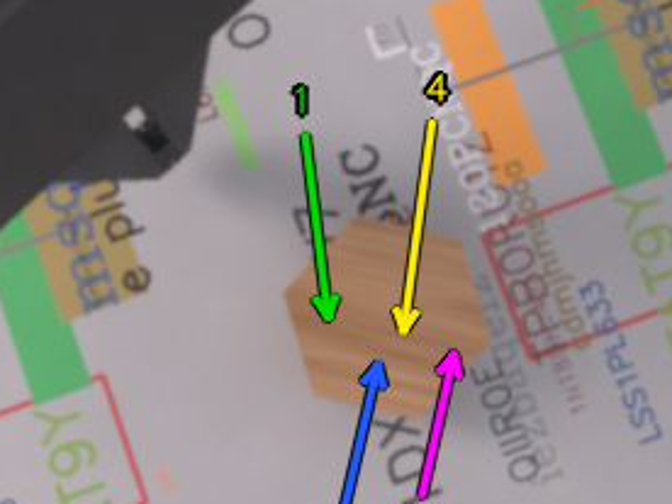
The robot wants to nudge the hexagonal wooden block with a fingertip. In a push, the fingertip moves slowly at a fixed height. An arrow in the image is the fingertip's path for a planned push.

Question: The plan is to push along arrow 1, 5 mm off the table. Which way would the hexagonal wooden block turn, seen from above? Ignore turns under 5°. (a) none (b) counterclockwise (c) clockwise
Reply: b
